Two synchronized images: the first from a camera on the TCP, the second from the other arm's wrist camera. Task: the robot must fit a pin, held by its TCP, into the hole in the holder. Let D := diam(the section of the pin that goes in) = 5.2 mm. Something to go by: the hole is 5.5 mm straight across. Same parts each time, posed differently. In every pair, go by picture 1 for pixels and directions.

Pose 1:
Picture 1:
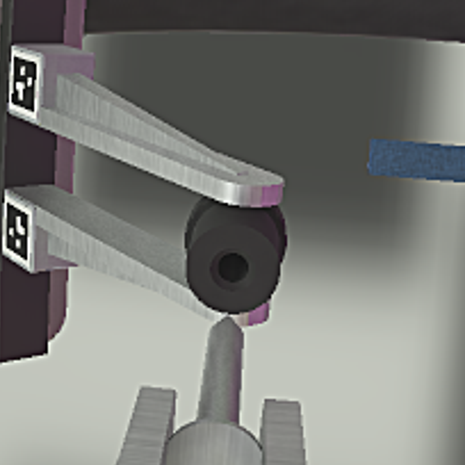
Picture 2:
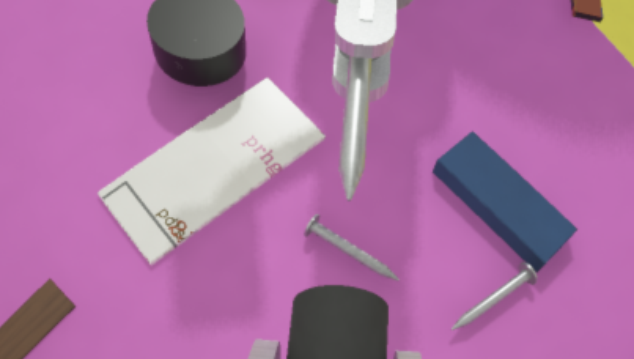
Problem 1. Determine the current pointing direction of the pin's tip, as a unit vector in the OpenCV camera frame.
[0.02, -0.19, 0.98]

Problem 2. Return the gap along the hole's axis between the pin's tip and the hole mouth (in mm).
23

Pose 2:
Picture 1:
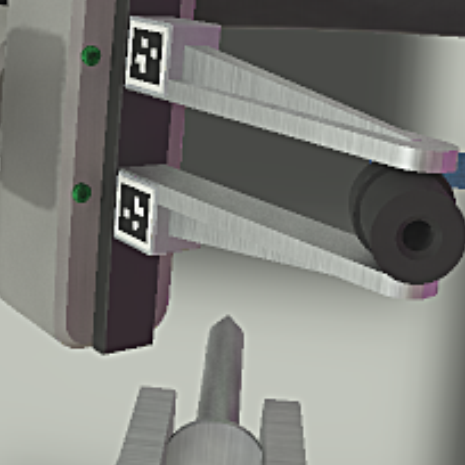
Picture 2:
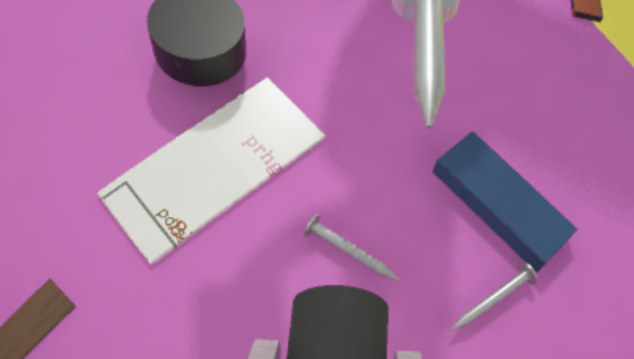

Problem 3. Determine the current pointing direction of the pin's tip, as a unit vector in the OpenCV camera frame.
[0.02, -0.19, 0.98]

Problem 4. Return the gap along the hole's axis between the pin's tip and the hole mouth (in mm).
16

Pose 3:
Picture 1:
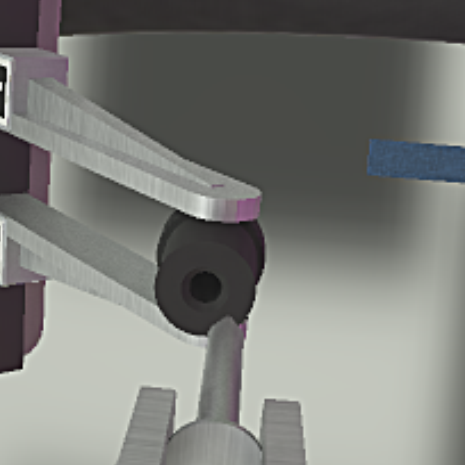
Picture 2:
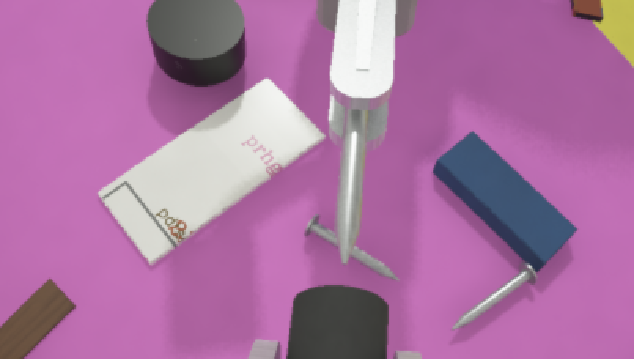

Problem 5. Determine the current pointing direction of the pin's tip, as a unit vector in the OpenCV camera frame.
[0.02, -0.19, 0.98]

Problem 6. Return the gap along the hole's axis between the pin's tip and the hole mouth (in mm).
11
